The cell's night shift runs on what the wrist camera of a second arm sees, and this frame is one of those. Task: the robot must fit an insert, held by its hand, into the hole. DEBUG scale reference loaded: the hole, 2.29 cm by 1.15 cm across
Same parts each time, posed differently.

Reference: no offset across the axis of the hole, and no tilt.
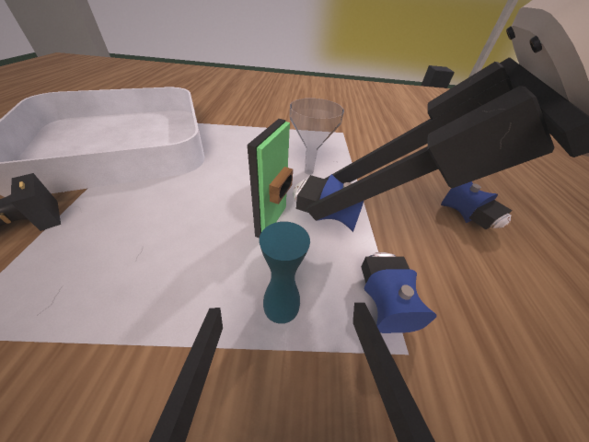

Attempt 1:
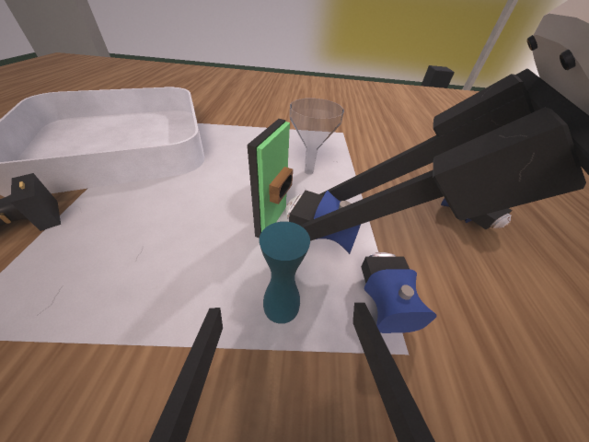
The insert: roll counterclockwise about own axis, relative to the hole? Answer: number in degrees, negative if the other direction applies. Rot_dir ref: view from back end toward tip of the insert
0.0
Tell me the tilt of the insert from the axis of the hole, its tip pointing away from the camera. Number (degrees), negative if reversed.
+0.8
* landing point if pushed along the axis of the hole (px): (275, 200)
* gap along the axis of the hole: 10 mm

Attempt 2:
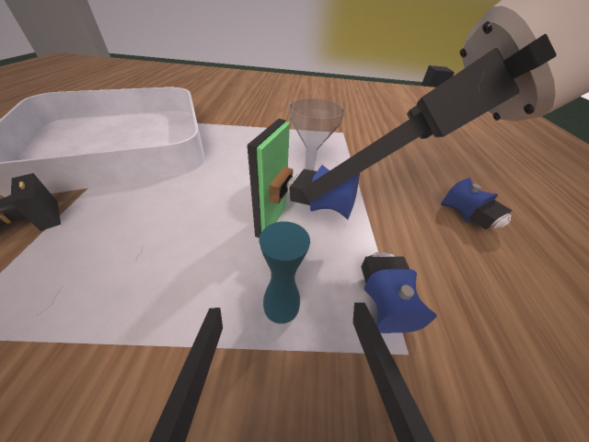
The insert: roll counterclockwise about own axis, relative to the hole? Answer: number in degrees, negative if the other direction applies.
-1.6
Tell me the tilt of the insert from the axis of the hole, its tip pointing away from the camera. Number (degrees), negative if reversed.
+5.1
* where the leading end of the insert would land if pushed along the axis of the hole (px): (288, 182)
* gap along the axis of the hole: 1 mm

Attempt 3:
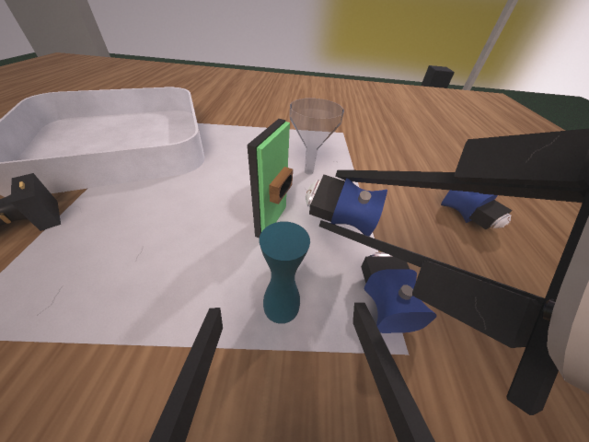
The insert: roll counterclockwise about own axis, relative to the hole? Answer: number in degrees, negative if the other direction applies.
+16.5
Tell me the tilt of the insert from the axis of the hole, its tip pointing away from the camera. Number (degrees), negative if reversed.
-3.3
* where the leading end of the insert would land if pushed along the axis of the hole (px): (283, 184)
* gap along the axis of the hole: 19 mm

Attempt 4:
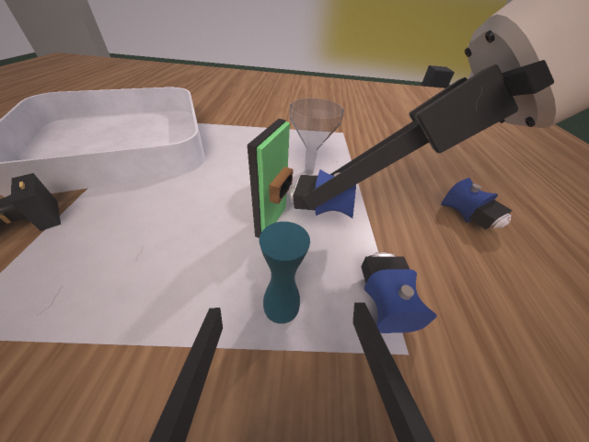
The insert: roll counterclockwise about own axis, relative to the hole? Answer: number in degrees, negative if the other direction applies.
+0.1
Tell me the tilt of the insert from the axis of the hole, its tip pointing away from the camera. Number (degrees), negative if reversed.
-1.6
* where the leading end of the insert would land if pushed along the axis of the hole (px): (287, 190)
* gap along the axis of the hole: 2 mm

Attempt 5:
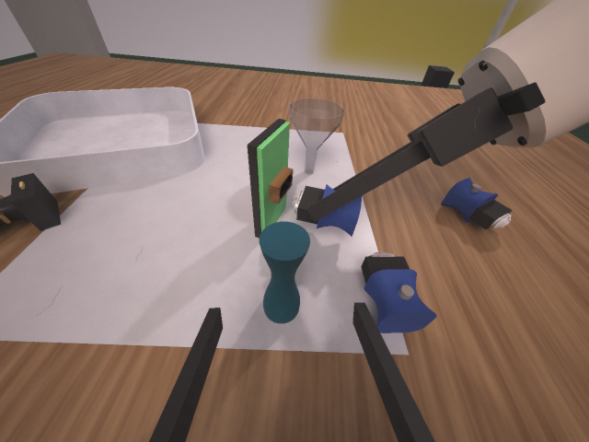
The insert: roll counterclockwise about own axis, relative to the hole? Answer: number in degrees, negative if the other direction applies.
+1.0
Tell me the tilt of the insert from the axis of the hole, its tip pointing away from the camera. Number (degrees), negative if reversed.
-5.9
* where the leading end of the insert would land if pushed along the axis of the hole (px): (285, 198)
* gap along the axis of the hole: 7 mm
